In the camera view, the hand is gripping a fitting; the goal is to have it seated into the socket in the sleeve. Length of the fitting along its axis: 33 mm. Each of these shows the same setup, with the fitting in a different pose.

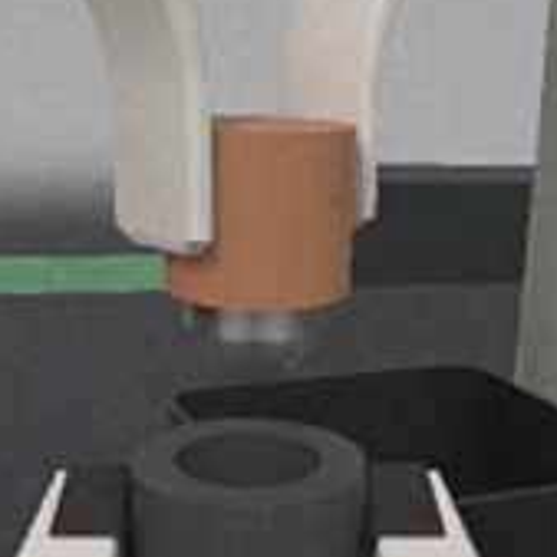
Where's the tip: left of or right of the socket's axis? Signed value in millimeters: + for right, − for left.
0.8

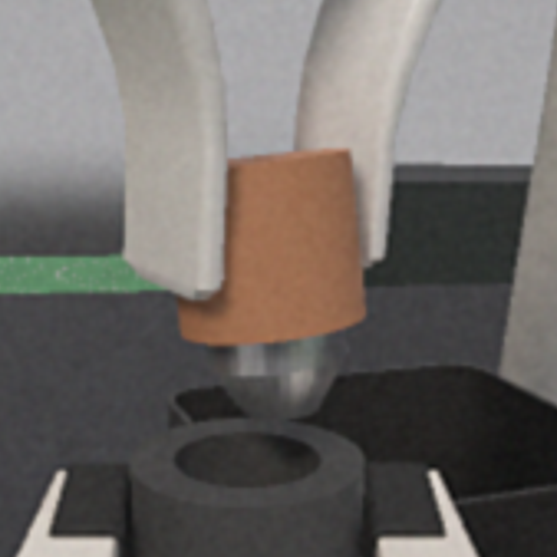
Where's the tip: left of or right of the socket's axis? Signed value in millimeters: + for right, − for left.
4.6

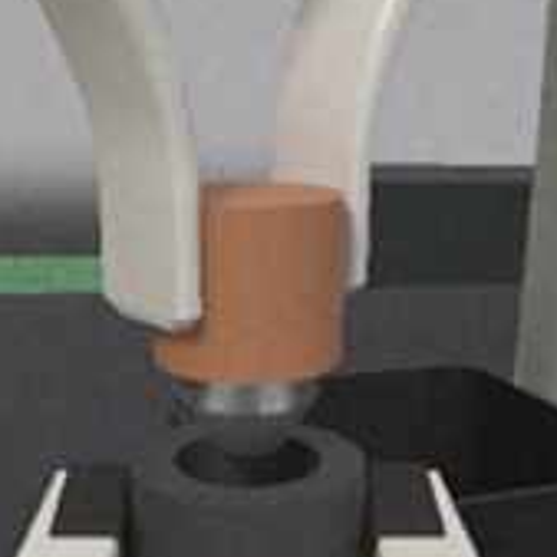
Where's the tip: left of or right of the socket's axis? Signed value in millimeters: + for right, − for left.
0.0

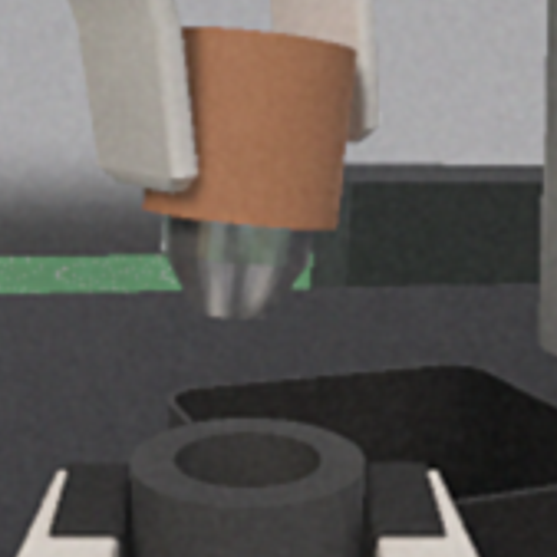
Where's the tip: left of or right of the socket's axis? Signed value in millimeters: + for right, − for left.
-2.2

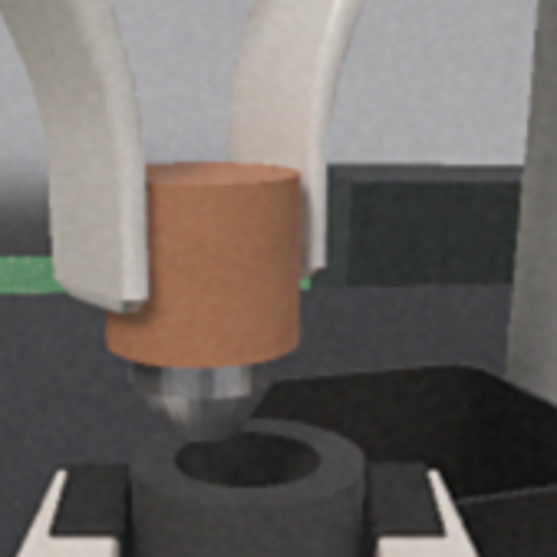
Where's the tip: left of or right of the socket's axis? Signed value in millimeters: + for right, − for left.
-5.7

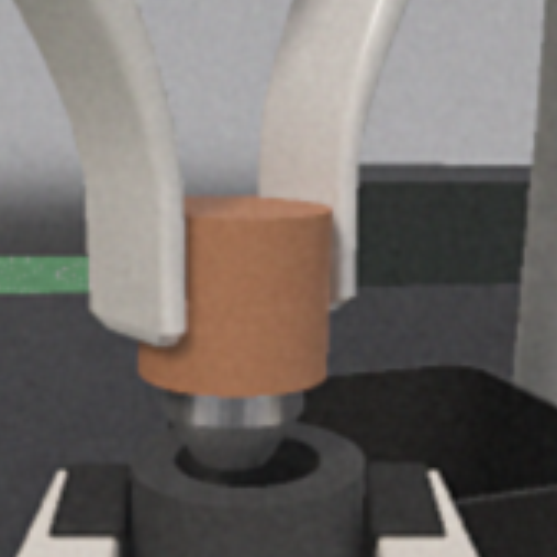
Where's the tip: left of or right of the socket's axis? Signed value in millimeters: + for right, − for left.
-2.1

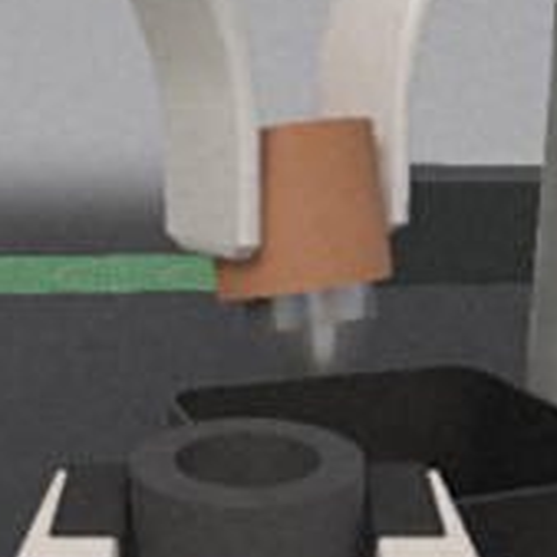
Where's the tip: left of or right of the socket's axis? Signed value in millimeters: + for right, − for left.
9.1

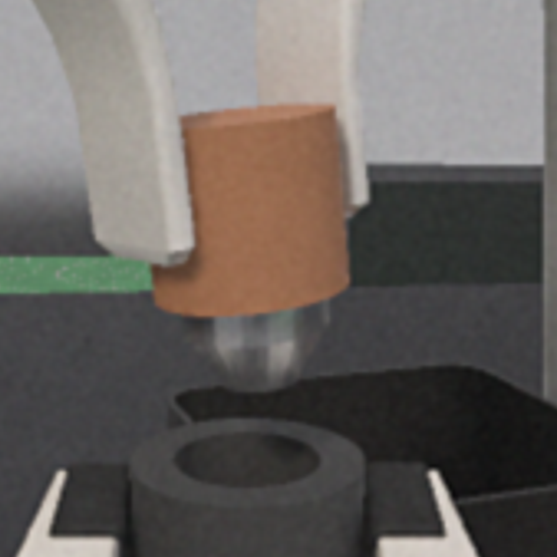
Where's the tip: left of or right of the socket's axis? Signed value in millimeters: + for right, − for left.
1.7
